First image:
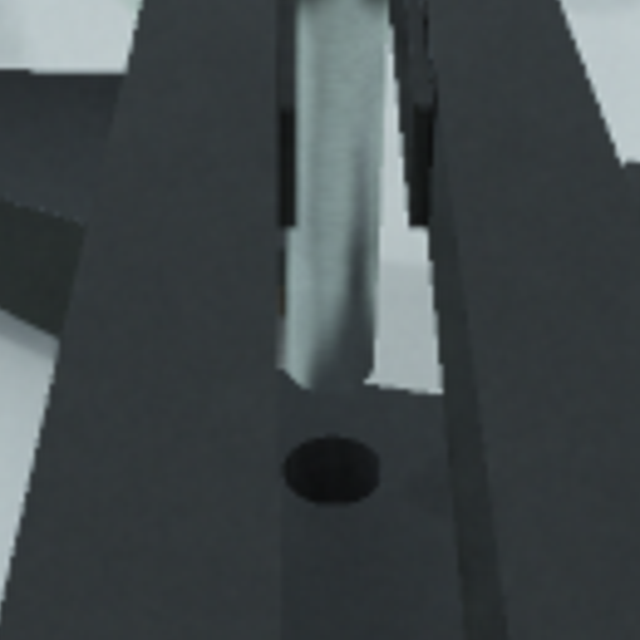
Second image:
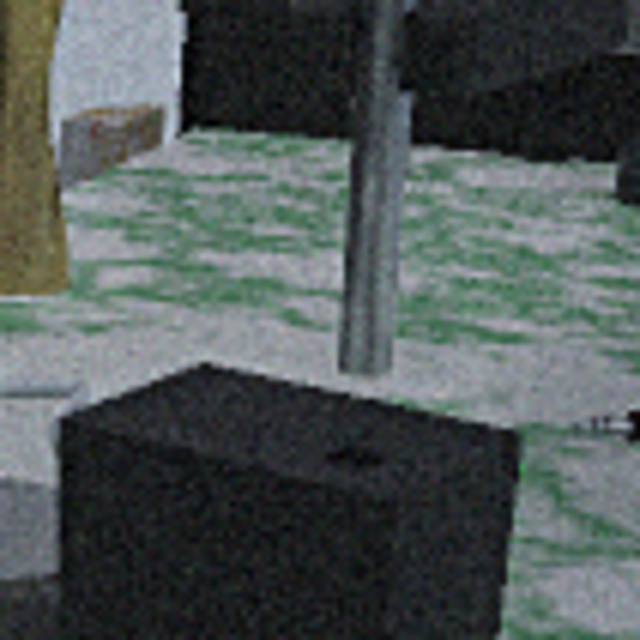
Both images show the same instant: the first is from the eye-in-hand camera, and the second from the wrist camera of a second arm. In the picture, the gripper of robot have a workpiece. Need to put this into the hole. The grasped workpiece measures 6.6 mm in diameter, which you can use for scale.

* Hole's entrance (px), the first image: (333, 470)
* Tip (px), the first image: (330, 364)
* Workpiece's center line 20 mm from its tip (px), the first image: (336, 154)
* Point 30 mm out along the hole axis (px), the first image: (340, 171)
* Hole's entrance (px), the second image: (354, 457)
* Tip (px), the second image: (364, 369)
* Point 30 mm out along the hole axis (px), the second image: (372, 214)
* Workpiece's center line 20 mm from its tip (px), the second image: (376, 202)
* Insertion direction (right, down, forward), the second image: [-0.02, 0.88, 0.47]
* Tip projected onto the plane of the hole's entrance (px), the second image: (357, 458)
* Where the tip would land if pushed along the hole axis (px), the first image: (327, 469)

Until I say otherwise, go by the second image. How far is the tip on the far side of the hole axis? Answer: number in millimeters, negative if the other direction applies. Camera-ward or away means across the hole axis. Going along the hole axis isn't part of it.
-0.3

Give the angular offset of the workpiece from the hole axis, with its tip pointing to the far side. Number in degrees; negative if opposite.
0
